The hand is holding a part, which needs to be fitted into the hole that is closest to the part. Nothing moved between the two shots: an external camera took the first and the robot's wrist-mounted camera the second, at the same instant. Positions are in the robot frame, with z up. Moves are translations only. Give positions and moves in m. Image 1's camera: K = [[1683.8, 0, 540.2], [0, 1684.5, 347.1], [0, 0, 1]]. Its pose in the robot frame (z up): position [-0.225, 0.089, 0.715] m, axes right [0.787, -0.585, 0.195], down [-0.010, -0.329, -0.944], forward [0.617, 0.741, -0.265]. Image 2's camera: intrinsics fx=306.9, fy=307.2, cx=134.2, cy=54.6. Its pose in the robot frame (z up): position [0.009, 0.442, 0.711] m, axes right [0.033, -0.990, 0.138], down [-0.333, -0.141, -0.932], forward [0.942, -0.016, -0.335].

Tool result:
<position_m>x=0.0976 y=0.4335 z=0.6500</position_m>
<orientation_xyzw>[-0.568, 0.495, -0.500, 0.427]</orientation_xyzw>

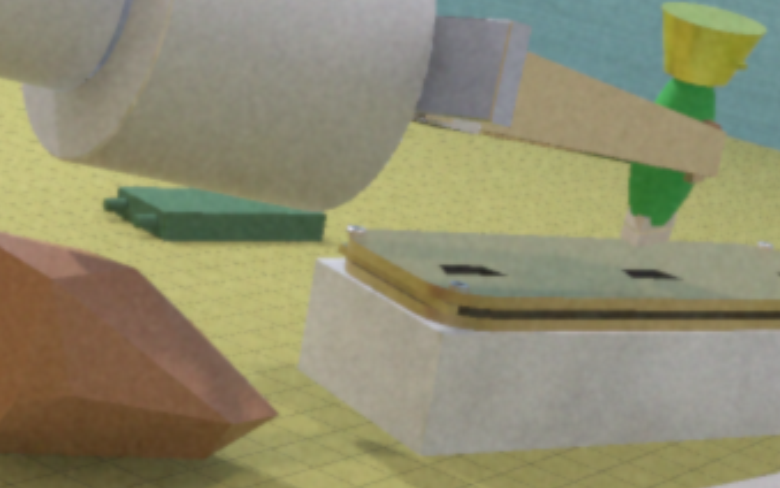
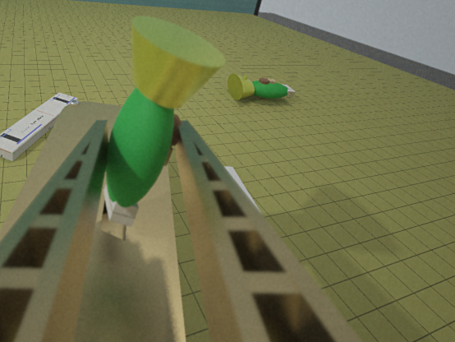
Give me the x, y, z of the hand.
x=0.0976 y=0.4335 z=0.6500
